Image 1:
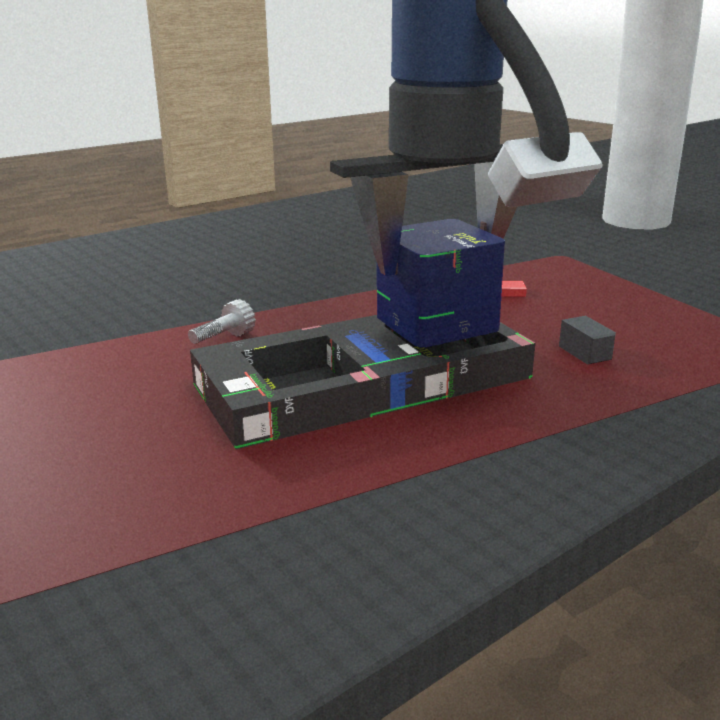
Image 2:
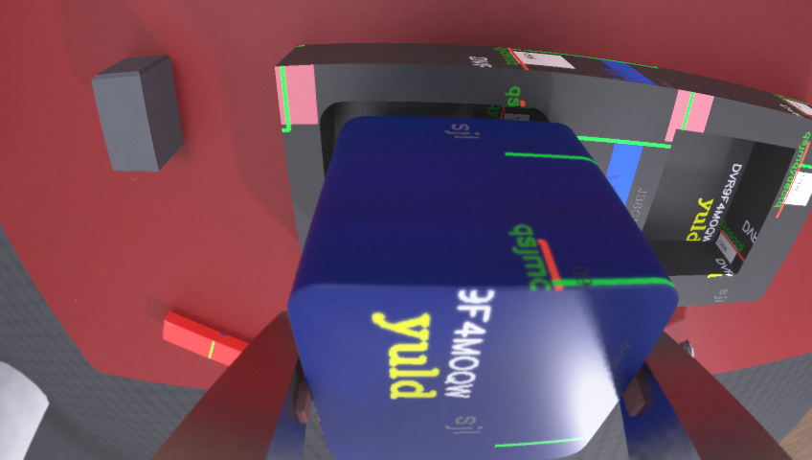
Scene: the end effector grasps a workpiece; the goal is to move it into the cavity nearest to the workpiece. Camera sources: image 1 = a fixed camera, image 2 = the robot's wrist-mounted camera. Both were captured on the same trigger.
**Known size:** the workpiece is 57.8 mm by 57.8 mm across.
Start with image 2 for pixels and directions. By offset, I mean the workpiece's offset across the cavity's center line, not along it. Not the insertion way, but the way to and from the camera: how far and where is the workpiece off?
1.1 mm too far from the camera
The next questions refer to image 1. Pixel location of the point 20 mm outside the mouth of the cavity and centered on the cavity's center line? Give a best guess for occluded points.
(445, 301)
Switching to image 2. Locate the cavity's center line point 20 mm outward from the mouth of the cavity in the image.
(435, 249)
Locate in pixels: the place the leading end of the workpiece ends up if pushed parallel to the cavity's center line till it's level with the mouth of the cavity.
(453, 204)
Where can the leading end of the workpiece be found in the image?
(454, 218)
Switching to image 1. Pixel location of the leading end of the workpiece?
(436, 323)
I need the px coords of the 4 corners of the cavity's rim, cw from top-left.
(380, 323), (459, 308), (512, 340), (427, 358)
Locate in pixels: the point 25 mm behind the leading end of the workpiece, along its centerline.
(437, 284)
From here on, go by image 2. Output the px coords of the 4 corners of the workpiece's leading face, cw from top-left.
(338, 115), (580, 123), (537, 294), (353, 293)
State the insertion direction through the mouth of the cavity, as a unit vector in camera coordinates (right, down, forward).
[0.02, -0.60, 0.80]
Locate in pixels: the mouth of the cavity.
(432, 203)
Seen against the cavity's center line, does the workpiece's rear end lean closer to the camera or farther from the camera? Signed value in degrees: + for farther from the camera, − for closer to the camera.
0
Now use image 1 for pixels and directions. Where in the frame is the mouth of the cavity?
(444, 331)
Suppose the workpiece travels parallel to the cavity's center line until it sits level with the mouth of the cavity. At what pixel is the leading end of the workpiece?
(436, 333)
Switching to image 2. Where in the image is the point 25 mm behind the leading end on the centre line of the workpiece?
(463, 284)
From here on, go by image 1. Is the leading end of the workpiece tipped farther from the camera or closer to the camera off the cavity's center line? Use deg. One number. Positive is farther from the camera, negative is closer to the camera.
0
